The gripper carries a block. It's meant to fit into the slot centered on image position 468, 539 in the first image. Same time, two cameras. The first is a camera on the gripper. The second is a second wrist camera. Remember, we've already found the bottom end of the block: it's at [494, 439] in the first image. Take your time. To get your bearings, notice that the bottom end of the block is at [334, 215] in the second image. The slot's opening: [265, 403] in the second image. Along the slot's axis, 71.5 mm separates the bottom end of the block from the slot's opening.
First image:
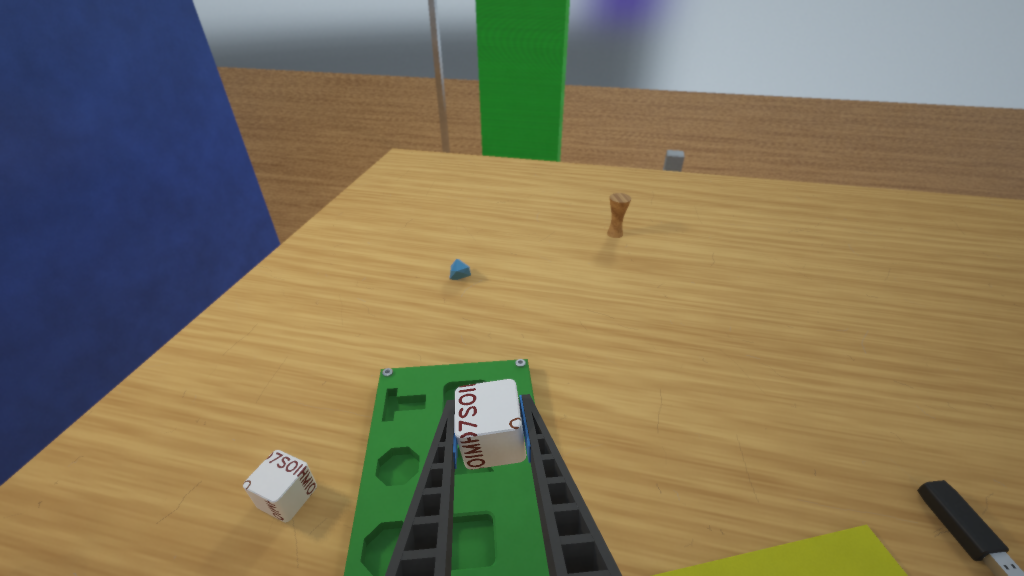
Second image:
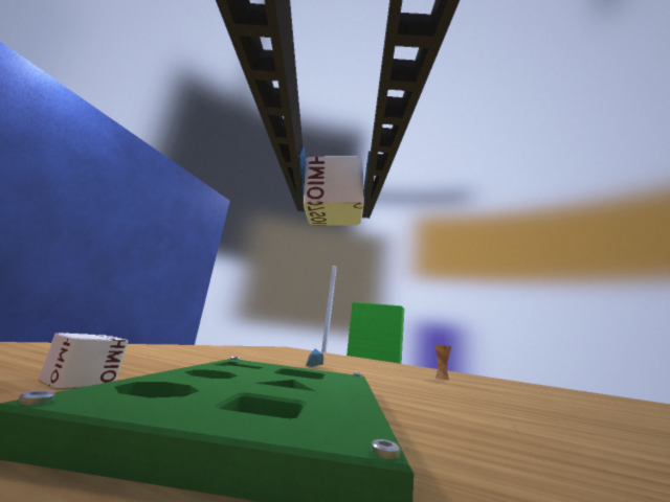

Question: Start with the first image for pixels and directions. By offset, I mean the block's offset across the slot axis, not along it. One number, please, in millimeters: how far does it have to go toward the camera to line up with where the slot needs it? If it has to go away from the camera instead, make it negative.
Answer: +3.1 mm

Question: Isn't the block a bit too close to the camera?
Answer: No
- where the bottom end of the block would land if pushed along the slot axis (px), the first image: [498, 528]
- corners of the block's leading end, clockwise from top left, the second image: [303, 204], [362, 203], [359, 225], [310, 225]
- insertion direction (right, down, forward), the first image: [0.00, 0.80, 0.61]
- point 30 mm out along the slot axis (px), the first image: [464, 507]
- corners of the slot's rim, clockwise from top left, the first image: [443, 516], [492, 512], [495, 564], [442, 570]
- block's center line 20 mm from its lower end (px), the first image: [486, 406]
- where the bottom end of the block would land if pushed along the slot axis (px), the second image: [308, 407]
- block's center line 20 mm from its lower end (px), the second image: [334, 172]
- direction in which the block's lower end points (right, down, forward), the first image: [0.11, 0.78, 0.61]
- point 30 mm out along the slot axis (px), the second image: [280, 313]

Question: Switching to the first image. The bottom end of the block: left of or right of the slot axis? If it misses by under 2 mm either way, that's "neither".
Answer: right

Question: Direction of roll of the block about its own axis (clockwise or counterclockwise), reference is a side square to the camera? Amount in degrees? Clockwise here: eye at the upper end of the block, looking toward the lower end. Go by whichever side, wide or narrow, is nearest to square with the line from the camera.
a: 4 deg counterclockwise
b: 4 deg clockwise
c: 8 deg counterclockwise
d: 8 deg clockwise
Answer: d

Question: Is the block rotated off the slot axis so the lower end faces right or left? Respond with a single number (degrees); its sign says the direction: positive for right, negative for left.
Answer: 6

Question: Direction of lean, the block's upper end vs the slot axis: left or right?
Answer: left

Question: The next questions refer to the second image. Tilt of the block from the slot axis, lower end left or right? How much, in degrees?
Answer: right, 6 deg
